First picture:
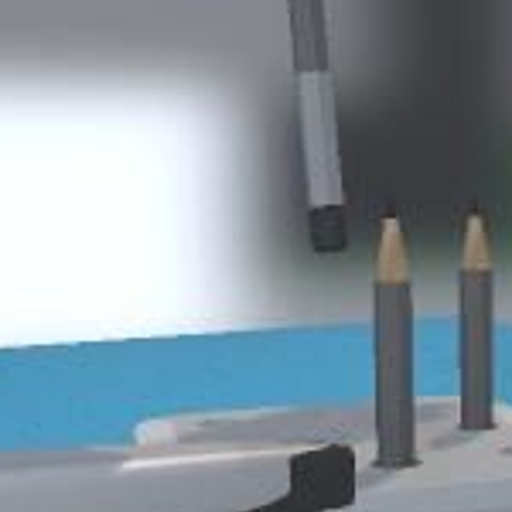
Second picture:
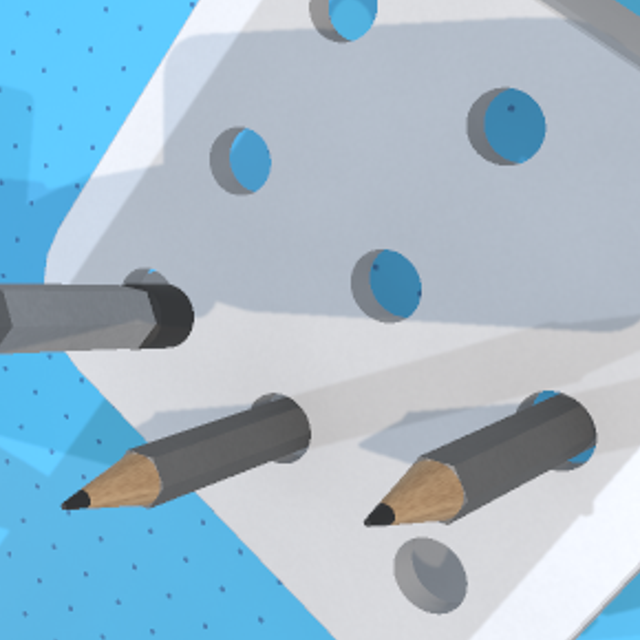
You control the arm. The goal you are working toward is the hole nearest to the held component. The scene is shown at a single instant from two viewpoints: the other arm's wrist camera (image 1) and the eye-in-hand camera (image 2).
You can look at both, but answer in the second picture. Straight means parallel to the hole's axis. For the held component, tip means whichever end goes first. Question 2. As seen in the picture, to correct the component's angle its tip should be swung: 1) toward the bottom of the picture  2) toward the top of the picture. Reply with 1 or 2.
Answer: 2
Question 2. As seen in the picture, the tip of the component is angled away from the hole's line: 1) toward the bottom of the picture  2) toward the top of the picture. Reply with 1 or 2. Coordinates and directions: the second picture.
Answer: 1
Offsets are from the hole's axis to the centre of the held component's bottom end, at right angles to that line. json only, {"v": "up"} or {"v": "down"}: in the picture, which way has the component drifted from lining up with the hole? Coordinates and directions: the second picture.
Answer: {"v": "up"}
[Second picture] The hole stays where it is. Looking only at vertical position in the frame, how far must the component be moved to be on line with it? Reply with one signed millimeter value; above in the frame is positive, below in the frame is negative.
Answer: -3 mm
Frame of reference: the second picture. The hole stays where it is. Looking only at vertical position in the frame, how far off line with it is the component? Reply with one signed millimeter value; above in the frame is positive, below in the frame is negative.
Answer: +3 mm
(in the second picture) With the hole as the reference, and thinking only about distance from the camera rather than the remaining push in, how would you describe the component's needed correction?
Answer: Closer to the camera
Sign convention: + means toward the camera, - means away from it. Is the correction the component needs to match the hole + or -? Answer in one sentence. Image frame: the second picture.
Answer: The correction is +.
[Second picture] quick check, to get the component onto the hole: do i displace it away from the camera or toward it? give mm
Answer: toward the camera, 8 mm
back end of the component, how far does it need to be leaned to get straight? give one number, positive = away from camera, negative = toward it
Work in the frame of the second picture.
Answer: +4°
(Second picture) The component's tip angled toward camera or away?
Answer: away
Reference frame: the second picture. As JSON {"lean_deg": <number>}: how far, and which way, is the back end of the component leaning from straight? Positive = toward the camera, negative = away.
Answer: {"lean_deg": 4}
